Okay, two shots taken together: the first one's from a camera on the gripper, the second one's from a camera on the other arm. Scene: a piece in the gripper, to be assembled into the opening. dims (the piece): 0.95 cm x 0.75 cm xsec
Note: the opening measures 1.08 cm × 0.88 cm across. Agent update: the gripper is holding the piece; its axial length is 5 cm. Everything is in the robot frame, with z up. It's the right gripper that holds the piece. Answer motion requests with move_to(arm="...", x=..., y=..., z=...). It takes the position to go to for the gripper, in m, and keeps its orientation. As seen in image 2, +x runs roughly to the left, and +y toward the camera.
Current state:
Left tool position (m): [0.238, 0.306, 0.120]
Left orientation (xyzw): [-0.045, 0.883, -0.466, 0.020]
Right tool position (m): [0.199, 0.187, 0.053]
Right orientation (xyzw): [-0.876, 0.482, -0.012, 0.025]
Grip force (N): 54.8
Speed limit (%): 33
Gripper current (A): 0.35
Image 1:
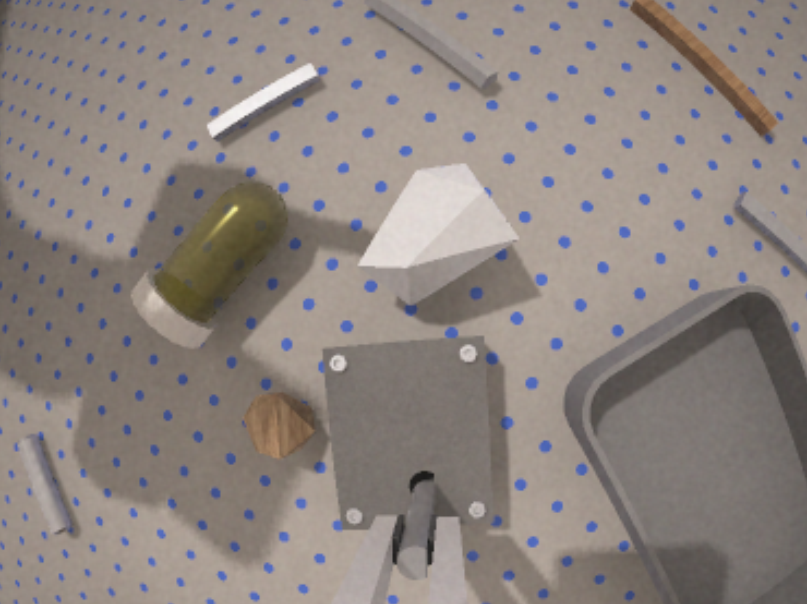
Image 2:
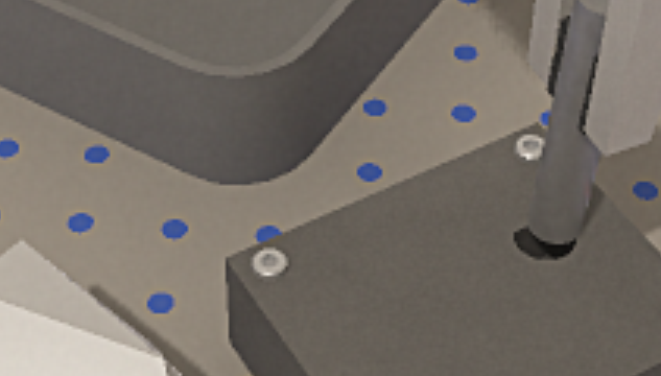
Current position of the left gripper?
[0.238, 0.306, 0.120]

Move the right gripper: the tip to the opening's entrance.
move_to(arm="right", x=0.200, y=0.189, z=0.051)
